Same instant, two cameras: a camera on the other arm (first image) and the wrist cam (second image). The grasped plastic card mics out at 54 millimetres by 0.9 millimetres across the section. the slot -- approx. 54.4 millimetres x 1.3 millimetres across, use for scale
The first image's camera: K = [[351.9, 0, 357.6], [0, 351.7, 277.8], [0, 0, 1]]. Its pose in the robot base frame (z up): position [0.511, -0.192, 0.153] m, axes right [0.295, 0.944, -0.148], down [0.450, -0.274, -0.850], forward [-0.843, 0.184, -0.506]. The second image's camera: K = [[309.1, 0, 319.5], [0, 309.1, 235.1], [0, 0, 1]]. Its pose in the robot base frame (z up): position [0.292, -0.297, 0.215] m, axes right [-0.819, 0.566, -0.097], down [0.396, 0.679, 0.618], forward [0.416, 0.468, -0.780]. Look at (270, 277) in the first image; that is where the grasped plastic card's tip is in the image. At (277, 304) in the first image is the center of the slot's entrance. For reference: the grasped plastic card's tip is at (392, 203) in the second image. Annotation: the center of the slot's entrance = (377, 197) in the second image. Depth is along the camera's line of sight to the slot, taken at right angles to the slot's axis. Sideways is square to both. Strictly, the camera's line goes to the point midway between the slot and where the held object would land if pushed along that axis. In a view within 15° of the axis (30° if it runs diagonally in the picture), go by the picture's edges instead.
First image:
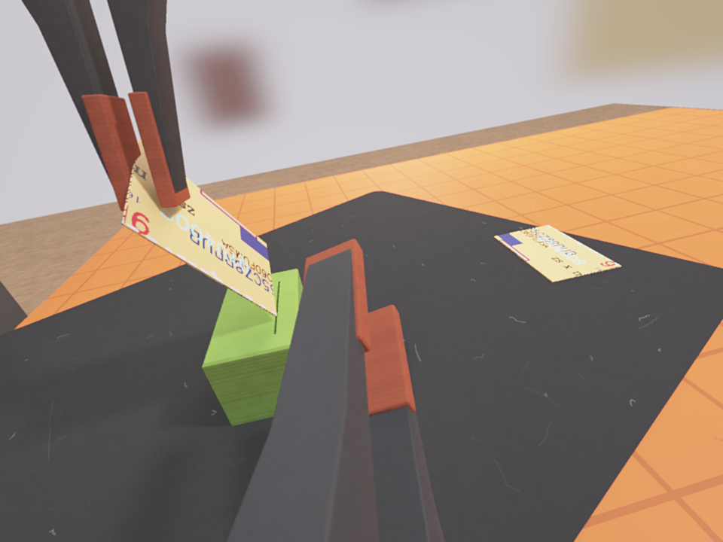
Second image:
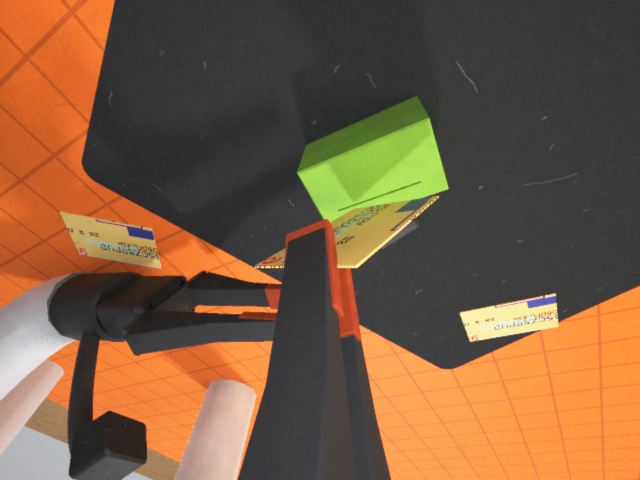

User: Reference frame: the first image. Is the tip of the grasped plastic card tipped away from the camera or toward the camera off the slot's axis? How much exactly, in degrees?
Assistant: Away, 20 degrees
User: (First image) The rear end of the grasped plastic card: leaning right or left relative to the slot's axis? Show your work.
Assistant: Tip at (270, 277)
50 mm back along its center line: (203, 229)
If it were straight, that would be at (243, 193)
The difference has a component of 48.1 px left
At about 2.15 px/mm, that's 48.1 / 2.15 = 22.4 mm
Its rear end leans asin(22.4 / 50) = 27° that way, so its tip points right
Answer: Left
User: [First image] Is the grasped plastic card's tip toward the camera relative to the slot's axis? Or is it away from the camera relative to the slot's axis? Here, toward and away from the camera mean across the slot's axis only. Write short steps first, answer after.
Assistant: The first image: tip at (270, 277), slot at (277, 304)
The second image: tip at (392, 203), slot at (377, 197)
Let g be the gap along the axis, d the offset away from the first image's camera, and s the offset to the right in the first image
s ≈ 1.3 mm
In the first image it looks 16.0 mm out along the axis: 0.85 g + 0.52 d = 16.0
In the second image it looks 8.4 mm across the axis (right is positive): 0.89 d + 0.45 s = 8.4
Solving: g = 13.5 mm, d = 8.8 mm
Answer: Away
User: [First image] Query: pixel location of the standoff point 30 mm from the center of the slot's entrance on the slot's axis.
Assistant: (262, 258)
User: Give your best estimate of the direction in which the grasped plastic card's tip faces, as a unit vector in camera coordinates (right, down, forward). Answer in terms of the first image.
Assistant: [0.43, 0.45, 0.78]
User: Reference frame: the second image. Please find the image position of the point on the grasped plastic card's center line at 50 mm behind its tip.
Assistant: (347, 233)
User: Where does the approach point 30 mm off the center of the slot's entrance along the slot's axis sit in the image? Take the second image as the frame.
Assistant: (379, 225)
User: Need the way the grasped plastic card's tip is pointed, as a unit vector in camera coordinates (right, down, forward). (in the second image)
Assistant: [0.59, -0.36, 0.72]
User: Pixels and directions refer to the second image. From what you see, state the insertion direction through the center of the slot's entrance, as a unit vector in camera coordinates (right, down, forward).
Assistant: [0.10, -0.62, 0.78]
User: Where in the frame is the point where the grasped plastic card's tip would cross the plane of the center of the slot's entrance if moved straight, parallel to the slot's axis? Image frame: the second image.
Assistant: (390, 191)
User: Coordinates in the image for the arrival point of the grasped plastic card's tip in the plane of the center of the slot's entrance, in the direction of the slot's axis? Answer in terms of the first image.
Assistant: (277, 296)
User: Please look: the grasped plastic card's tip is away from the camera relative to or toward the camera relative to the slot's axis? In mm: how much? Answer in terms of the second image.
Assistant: Toward, 2.5 mm
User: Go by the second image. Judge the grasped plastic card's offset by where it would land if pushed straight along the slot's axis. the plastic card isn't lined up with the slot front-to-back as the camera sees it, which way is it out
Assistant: forward, toward the camera
